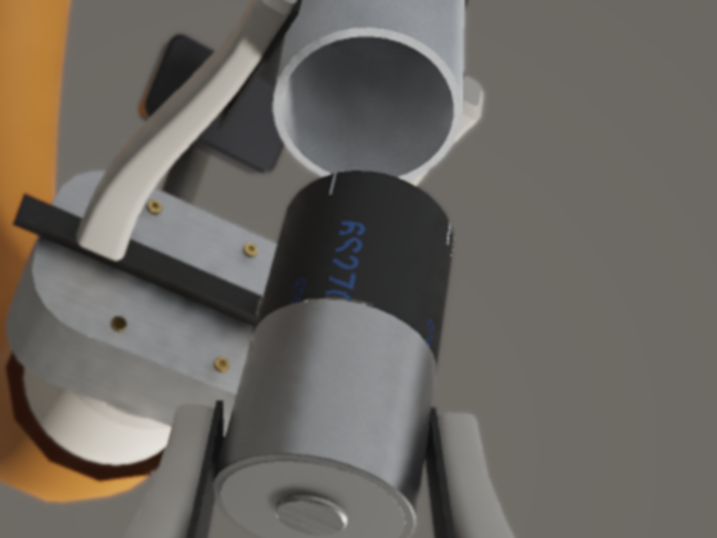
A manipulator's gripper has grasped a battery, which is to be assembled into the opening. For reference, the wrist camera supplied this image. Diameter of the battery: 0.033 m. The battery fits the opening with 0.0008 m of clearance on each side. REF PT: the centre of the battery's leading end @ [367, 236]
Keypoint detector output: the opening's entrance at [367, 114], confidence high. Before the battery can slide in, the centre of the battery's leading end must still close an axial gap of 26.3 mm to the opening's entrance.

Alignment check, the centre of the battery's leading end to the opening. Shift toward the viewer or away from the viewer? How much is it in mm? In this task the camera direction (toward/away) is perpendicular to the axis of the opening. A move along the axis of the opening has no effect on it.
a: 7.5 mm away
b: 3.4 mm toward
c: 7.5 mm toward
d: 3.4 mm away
c
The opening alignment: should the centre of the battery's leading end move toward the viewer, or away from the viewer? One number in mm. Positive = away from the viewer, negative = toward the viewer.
-7.5
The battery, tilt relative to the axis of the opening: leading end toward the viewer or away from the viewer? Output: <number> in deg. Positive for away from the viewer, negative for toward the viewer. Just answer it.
-1
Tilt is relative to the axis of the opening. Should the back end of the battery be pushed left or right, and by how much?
Right, 5°
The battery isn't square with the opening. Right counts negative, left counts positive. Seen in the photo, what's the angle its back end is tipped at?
5°
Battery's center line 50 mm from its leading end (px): [323, 454]
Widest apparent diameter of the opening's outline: 172 px
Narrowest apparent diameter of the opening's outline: 144 px
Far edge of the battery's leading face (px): [362, 293]
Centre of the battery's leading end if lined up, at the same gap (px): [357, 206]
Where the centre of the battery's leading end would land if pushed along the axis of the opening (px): [376, 145]
